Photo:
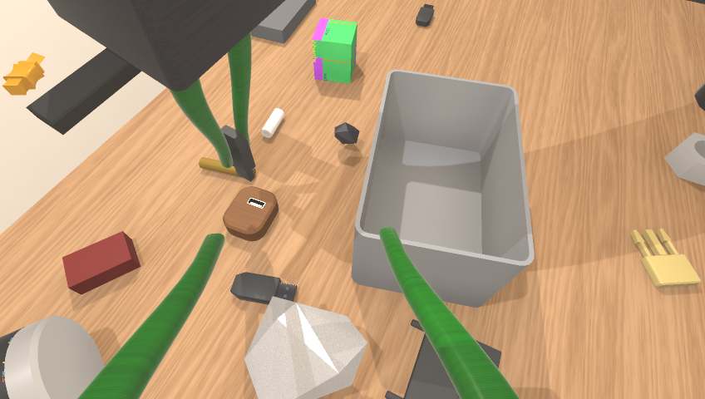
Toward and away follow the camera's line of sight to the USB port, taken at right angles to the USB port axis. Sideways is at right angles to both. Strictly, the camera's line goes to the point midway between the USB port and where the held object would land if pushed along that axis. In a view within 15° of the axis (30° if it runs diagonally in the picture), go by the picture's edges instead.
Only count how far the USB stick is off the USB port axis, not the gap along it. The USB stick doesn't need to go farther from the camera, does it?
No, it doesn't.

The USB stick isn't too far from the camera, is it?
Yes, it is.

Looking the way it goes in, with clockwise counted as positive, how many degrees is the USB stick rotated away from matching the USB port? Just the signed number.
+11

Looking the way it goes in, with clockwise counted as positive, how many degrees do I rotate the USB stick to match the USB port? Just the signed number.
-11

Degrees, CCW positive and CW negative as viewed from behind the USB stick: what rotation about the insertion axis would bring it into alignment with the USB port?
11°
